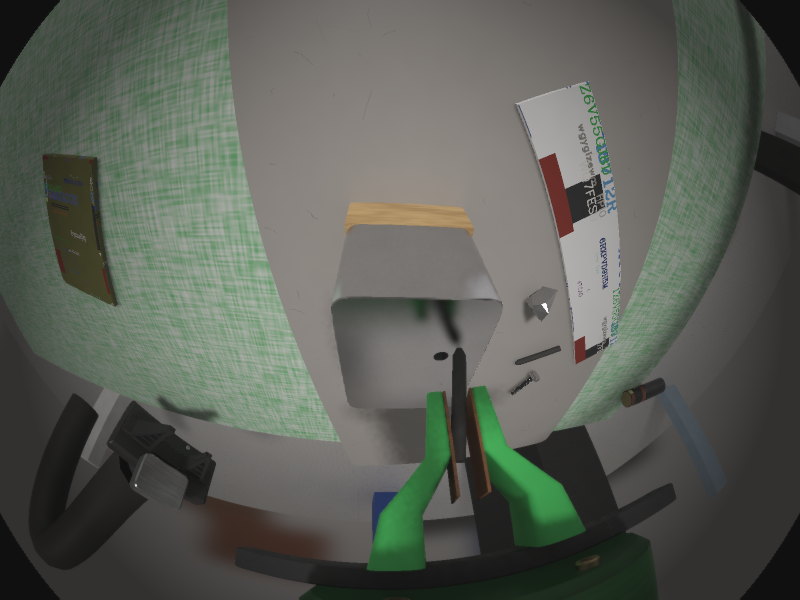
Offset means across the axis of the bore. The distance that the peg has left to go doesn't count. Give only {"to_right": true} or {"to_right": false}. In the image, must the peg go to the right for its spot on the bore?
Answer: {"to_right": false}

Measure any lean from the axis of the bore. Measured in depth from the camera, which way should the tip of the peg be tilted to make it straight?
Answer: Away from the camera

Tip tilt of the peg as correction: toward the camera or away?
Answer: As correction, the tip should be tilted 2° away from the camera.

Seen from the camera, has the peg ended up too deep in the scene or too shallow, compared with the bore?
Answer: Too shallow

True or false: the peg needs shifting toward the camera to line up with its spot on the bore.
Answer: False

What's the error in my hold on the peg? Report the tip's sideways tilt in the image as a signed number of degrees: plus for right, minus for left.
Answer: 10°

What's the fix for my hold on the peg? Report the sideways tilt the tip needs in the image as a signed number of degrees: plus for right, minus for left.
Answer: -10°

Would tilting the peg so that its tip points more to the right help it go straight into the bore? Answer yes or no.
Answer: no
